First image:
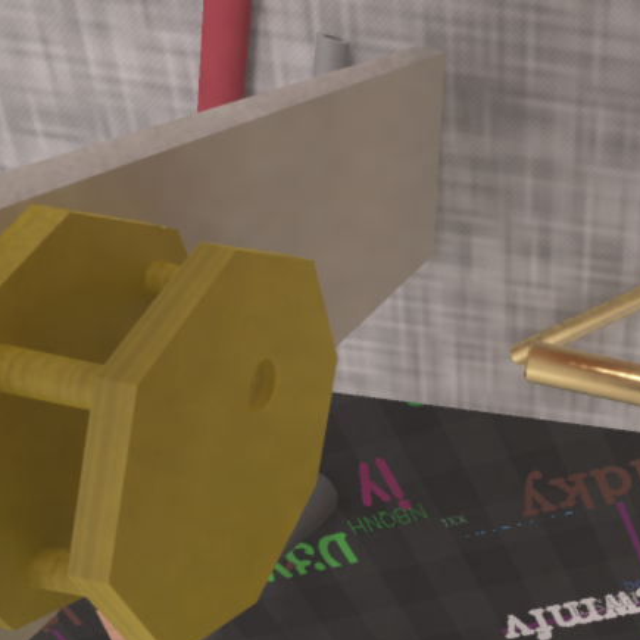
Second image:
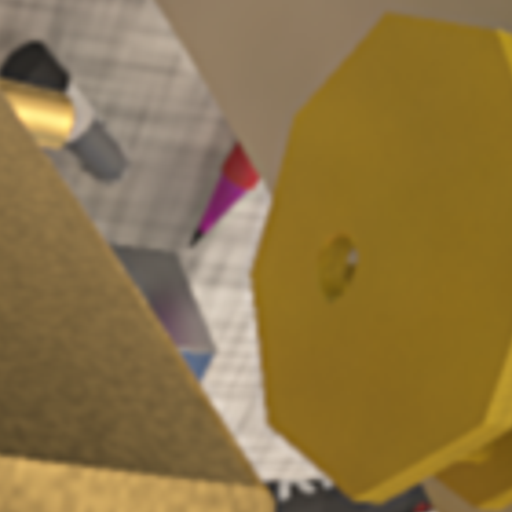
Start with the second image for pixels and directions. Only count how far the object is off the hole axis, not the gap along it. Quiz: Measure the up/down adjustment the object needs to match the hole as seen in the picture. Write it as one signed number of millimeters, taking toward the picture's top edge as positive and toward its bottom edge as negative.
-10 mm
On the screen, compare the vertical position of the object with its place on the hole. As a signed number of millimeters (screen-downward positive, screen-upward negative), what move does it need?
+10 mm
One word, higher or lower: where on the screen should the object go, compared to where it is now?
lower
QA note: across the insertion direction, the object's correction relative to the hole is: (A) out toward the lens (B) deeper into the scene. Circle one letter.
A
